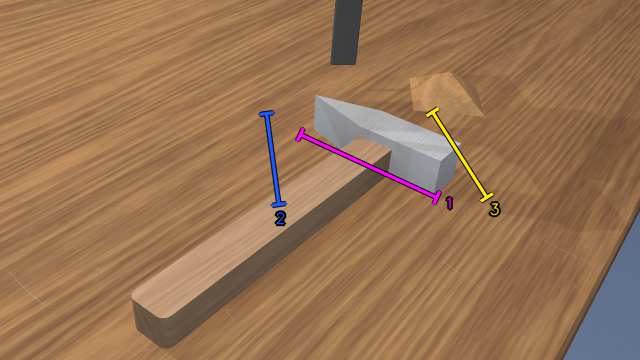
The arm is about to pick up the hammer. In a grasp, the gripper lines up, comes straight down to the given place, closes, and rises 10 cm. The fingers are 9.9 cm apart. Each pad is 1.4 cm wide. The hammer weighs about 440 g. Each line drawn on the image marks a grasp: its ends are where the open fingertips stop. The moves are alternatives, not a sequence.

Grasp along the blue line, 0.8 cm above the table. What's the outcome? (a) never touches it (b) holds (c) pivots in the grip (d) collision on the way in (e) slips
d

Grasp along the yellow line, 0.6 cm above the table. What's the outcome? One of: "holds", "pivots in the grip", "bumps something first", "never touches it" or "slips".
never touches it
